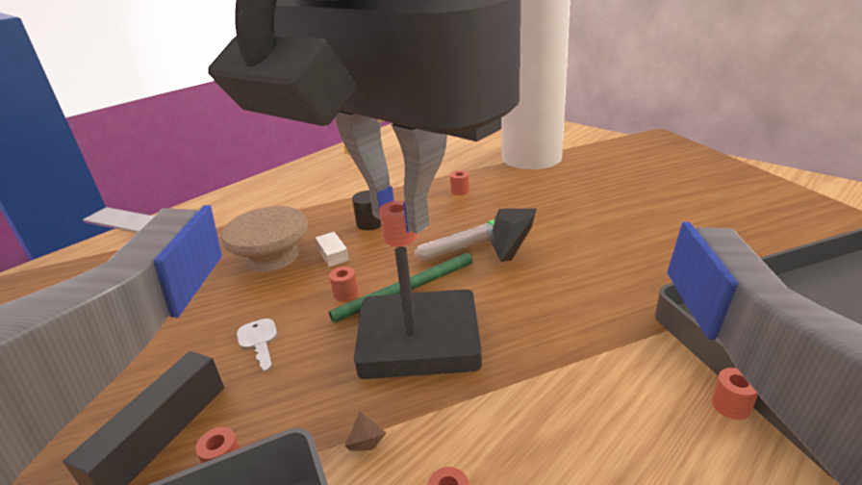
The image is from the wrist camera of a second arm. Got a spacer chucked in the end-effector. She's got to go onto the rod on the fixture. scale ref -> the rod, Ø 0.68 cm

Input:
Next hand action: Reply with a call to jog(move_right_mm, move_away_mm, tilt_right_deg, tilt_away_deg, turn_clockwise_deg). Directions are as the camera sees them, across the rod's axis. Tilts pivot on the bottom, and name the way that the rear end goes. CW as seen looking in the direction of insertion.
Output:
jog(-0.6, 0.6, 0, 0, 0)
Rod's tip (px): [400, 249]
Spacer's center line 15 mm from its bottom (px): [397, 213]
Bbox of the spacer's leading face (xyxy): [383, 229, 416, 247]
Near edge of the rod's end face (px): [401, 252]
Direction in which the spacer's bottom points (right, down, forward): [0.08, 0.85, 0.52]
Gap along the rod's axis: 0.77 cm
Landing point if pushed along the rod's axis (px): [401, 250]
